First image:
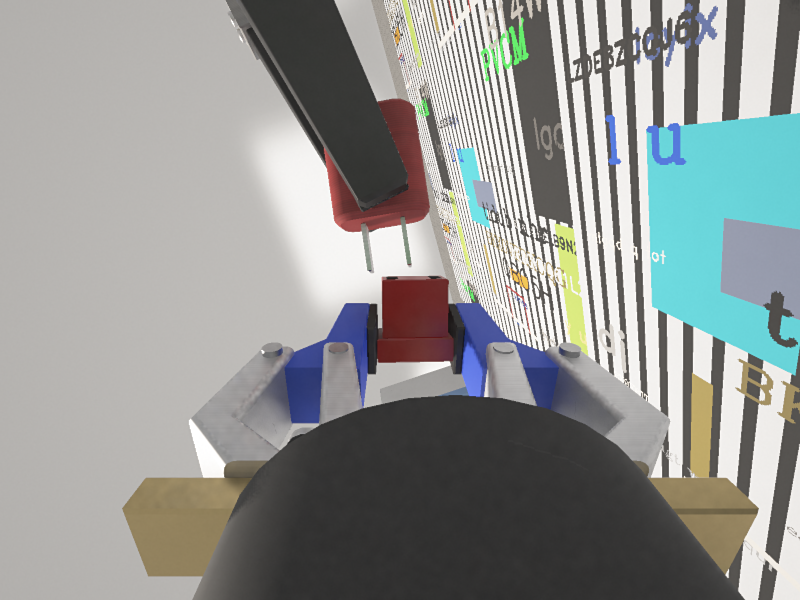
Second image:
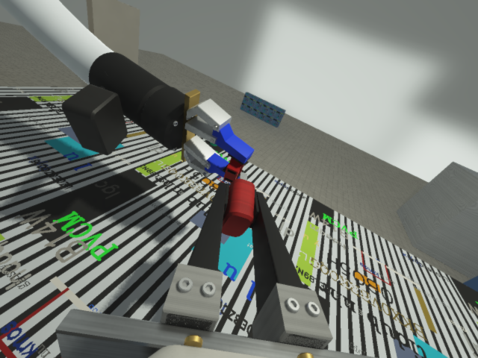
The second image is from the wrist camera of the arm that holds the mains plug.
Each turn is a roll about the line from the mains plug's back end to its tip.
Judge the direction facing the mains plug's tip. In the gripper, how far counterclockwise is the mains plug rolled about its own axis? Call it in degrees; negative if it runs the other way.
5.7
